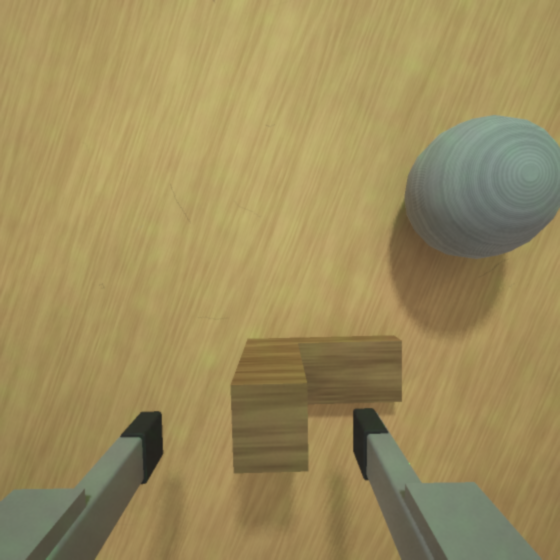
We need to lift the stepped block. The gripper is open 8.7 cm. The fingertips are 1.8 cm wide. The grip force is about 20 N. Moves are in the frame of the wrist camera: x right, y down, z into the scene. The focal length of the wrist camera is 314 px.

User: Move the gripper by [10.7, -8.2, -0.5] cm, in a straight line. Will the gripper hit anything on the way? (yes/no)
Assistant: yes

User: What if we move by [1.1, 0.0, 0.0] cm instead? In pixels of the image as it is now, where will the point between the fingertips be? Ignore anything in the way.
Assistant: [280, 431]
